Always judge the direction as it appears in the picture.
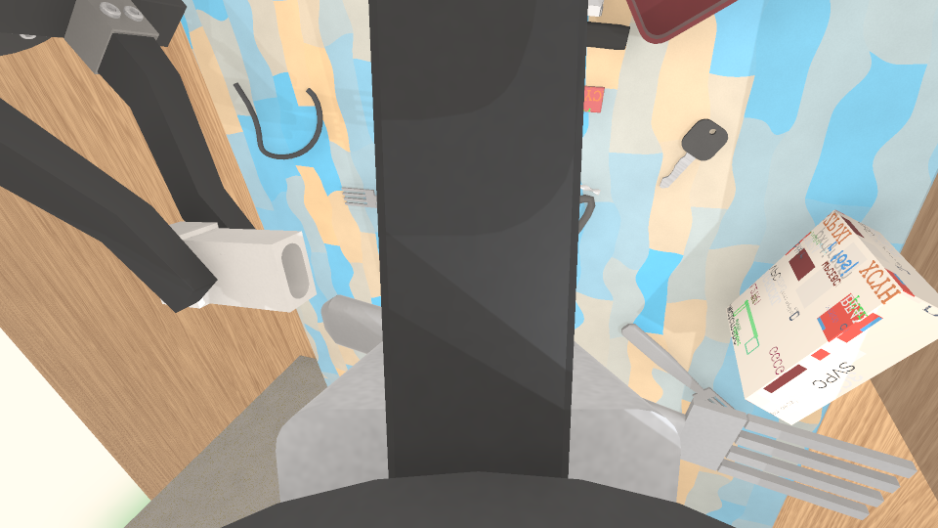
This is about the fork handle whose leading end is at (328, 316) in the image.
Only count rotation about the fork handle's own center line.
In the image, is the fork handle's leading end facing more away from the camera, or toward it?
Away
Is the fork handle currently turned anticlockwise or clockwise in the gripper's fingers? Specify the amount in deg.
Anticlockwise, 22°
